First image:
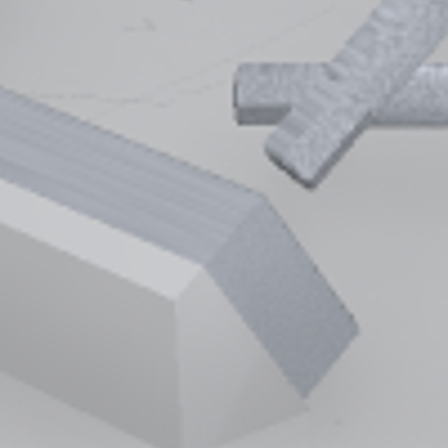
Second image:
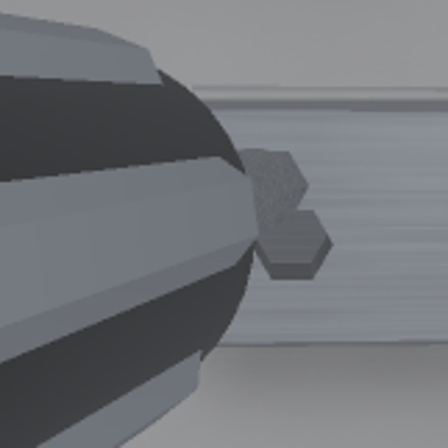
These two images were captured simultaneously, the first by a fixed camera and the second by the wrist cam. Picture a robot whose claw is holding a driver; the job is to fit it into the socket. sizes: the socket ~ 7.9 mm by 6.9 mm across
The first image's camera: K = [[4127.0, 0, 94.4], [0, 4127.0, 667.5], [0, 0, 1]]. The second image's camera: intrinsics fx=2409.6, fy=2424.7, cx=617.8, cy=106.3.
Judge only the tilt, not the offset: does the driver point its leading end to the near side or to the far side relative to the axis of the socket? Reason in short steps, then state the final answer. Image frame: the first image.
Leading end at [286, 169]
10 mm back along its center line: [347, 96]
If it were straight, that would be at [344, 99]
The difference has a component of 5.5 px to the near side
At about 2.99 px/mm, that's 5.5 / 2.99 = 1.8 mm
Its rear end leans asin(1.8 / 10) = 10° that way, so its leading end points to the far side
Answer: far side
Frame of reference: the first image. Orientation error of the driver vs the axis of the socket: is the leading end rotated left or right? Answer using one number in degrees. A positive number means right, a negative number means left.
-1
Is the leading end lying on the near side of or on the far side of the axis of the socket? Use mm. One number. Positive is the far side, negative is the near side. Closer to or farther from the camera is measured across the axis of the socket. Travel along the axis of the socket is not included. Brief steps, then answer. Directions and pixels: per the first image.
Leading end at [286, 169], socket at [265, 245]
Gap along the axis ≈ 6.1 mm
Pushed straight in, it lands at [250, 212]
Its miss has a component of 15.9 px to the near side
Scale that way ≈ 2.62 px/mm
Offset = 15.9 / 2.62 = 6.1 mm
Answer: -6.1
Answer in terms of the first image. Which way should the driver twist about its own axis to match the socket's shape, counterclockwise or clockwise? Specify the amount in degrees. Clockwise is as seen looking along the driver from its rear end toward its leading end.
clockwise, 1°
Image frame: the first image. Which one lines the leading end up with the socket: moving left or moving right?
right
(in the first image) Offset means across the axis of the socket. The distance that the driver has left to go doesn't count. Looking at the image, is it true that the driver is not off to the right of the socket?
Yes
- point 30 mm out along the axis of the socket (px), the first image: [436, 38]
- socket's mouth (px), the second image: [292, 244]
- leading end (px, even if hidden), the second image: [269, 186]
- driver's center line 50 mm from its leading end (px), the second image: [174, 208]
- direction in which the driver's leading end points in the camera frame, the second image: [-0.01, 0.00, 1.00]
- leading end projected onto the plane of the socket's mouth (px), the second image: [269, 177]
